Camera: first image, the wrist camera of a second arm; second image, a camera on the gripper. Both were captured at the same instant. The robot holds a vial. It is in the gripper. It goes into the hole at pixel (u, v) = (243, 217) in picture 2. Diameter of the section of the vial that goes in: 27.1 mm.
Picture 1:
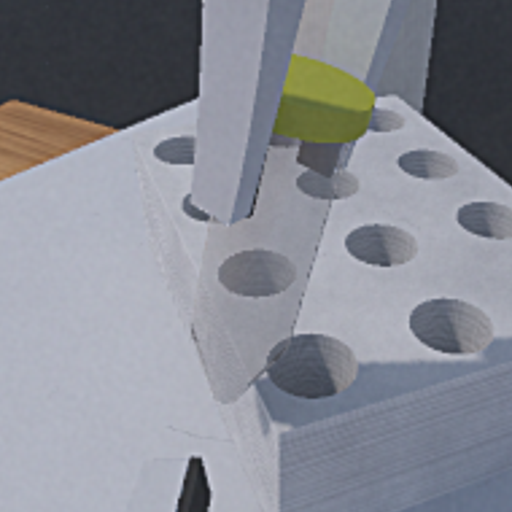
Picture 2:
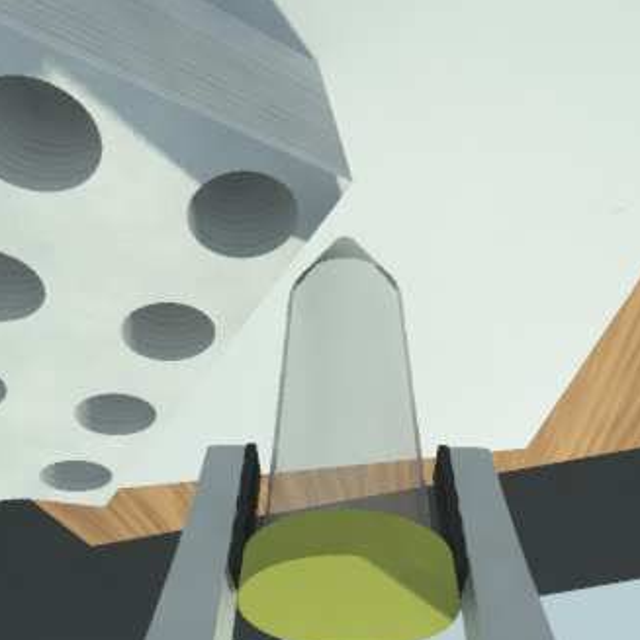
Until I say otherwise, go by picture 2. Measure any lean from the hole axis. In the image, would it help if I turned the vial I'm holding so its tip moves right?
No
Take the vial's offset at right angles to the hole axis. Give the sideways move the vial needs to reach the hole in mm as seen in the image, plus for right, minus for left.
-24.7 mm
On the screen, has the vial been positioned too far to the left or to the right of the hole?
It has been positioned too far to the right.
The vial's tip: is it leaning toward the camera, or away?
away
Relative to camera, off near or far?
Far
